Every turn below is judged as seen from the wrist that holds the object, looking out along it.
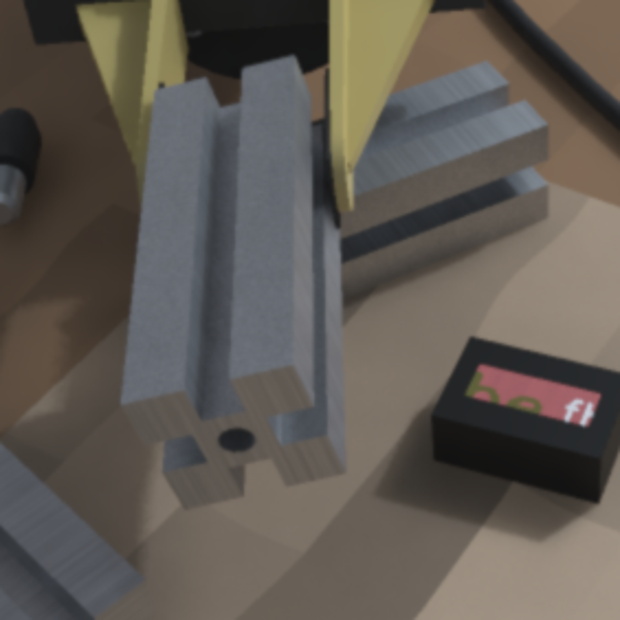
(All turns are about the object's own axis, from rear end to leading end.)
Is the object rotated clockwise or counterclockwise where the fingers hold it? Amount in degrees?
11° clockwise
